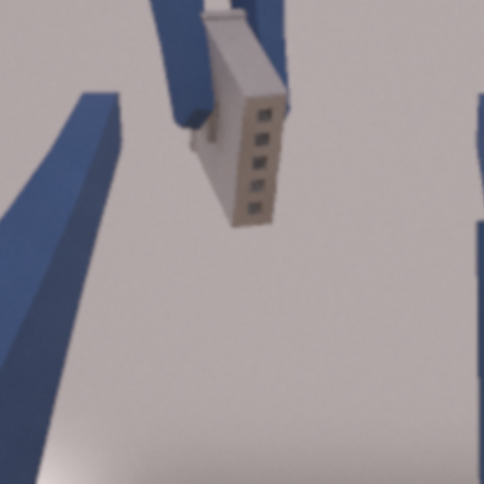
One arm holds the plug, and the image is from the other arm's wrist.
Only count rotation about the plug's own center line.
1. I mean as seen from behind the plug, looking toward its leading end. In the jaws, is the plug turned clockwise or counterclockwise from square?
clockwise
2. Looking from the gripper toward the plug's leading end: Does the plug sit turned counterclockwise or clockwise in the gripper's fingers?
clockwise
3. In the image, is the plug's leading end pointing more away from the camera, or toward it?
toward
